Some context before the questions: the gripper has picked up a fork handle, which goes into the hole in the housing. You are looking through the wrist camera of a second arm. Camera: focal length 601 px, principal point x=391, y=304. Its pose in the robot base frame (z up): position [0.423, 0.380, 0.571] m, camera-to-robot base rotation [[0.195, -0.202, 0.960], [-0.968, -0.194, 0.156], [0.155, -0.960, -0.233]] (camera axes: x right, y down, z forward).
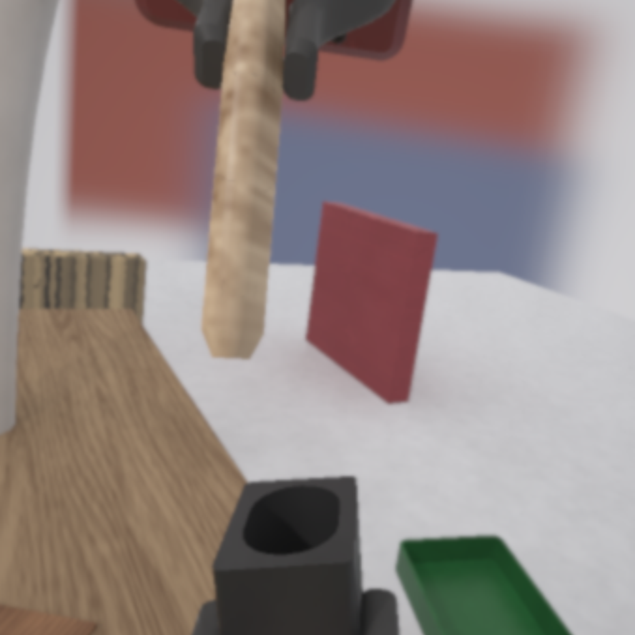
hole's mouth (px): x=293, y=516
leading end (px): x=231, y=358
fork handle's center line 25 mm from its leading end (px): x=244, y=195
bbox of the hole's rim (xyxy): [242, 485, 340, 555]
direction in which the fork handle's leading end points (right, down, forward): [-0.06, 0.99, -0.10]
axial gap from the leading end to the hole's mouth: 20.4 mm
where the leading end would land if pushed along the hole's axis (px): x=243, y=484
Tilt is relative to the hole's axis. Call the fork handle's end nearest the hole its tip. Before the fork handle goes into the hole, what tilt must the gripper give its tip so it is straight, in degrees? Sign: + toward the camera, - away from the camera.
-16°
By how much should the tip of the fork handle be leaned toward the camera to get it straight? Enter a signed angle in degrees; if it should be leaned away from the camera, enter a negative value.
-16°
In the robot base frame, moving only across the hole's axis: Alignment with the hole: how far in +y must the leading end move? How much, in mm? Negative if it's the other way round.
-10.9
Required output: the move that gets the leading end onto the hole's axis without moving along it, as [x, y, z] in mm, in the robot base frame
[-7.9, -10.9, 2.2]
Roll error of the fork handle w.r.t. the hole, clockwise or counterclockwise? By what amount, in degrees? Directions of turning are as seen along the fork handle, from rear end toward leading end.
17° clockwise
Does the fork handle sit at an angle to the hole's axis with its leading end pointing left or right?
left
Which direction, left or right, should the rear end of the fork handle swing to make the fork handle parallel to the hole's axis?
left
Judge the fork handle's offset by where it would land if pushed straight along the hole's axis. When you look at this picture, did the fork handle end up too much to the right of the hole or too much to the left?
left
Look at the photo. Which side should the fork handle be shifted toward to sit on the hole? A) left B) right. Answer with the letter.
B
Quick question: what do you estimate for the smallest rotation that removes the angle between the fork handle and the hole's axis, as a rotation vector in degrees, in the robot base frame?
[-2, -18, 4]
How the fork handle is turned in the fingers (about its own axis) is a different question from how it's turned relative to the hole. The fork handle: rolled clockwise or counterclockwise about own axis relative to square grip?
clockwise
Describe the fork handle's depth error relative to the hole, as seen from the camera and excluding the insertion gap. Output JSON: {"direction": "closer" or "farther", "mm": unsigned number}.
{"direction": "farther", "mm": 11.9}
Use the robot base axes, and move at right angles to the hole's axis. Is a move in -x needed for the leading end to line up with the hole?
yes
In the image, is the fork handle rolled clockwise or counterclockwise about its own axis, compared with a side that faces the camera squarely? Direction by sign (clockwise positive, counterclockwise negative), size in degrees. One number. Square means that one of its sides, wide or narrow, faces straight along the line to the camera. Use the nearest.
+29
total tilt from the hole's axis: 18°
